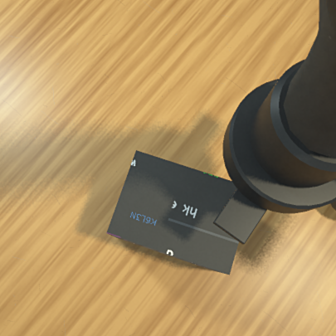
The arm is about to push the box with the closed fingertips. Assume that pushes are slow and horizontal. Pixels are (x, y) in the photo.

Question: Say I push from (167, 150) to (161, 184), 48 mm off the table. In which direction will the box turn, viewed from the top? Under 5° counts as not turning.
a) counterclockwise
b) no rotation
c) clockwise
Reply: a
